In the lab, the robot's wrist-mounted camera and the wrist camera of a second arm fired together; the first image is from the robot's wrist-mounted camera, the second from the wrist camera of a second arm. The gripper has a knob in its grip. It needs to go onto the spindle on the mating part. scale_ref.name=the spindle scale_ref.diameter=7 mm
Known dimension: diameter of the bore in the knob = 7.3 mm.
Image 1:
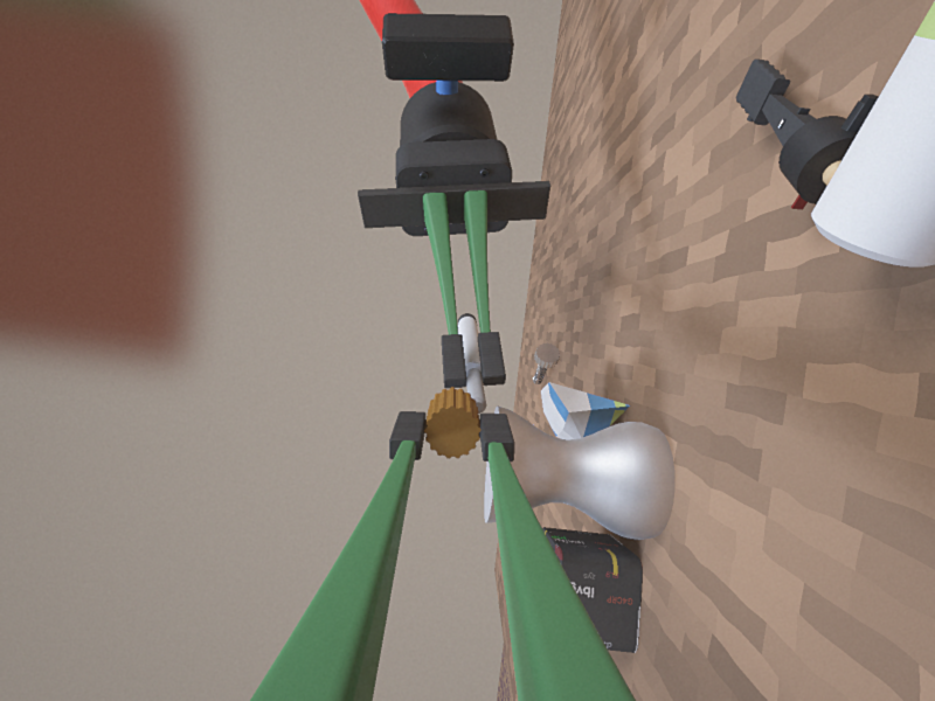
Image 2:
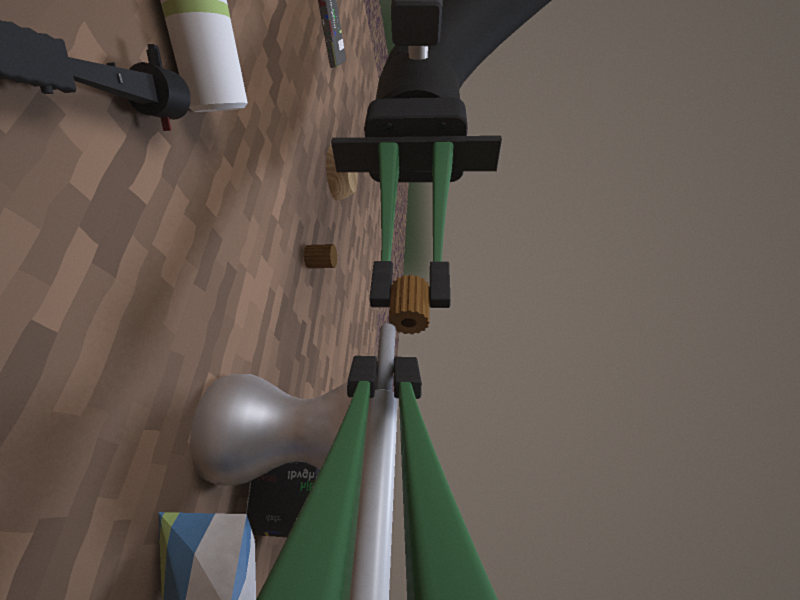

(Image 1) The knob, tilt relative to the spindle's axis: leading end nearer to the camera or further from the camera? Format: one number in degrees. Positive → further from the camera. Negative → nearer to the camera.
5
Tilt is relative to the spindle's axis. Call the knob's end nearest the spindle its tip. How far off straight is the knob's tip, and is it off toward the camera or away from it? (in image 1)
5°, away from the camera
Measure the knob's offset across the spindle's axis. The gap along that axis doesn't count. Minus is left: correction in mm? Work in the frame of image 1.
9 mm
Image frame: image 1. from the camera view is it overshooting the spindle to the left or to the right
to the left
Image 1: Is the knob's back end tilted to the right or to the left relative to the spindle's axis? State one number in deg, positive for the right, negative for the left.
0
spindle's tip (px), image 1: (477, 407)
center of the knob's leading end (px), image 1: (453, 411)
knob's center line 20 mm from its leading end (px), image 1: (452, 431)
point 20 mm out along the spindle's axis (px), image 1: (480, 431)
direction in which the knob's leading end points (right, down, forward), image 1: [-0.02, -0.22, 0.98]
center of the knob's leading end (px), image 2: (408, 322)
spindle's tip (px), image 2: (388, 326)
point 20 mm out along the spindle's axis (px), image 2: (390, 294)
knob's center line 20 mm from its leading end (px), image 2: (410, 289)
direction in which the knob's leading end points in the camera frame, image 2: [-0.05, 0.78, -0.62]
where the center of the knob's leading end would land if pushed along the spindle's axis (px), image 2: (408, 327)
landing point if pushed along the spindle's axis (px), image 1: (453, 408)
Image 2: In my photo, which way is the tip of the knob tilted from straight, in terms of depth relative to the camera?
Away from the camera
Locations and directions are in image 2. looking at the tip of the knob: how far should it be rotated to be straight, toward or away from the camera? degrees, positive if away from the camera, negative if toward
-5°
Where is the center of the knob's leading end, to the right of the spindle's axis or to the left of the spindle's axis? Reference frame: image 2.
right
